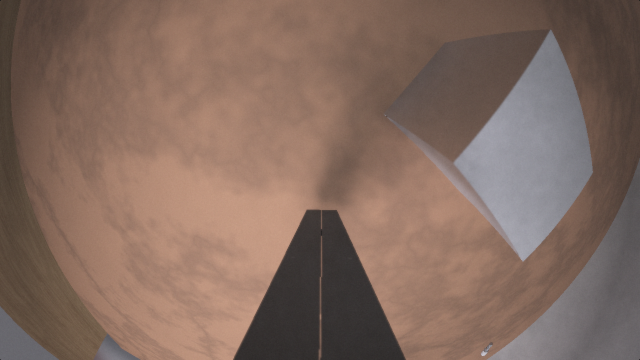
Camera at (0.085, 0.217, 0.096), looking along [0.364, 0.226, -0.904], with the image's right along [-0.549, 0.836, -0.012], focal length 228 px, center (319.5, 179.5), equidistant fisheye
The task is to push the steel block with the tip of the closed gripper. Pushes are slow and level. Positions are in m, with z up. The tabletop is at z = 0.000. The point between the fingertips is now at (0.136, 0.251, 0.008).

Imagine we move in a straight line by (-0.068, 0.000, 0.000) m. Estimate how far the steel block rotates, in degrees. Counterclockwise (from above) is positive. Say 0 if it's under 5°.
-39

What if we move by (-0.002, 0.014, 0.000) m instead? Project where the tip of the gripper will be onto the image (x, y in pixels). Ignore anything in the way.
(349, 228)

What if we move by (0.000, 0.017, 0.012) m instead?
(352, 250)
